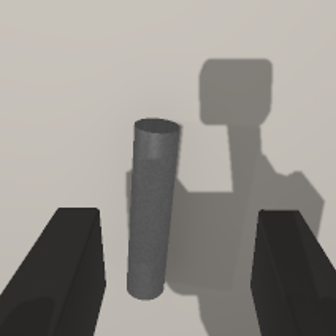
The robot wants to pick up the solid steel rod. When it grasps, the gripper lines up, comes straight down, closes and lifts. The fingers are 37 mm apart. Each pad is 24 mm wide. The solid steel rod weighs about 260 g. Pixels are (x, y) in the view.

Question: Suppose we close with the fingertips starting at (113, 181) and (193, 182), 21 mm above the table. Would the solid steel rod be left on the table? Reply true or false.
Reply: true
